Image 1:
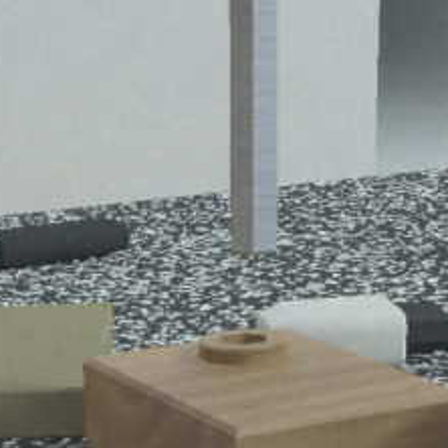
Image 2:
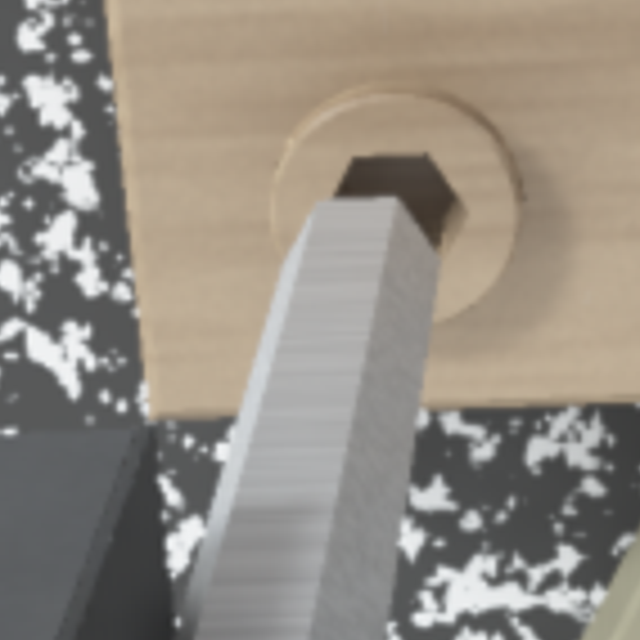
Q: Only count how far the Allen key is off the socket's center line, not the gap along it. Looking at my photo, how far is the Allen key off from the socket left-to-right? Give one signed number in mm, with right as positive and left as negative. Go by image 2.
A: -1.4 mm
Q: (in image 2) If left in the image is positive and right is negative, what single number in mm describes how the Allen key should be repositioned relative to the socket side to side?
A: -1.4 mm
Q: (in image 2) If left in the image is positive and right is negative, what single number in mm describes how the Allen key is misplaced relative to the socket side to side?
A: +1.4 mm
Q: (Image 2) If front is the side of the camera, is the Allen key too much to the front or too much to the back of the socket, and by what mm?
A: Too much to the front, 2.7 mm.
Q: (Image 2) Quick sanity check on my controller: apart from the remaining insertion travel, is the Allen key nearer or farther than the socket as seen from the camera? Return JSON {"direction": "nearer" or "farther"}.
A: {"direction": "nearer"}
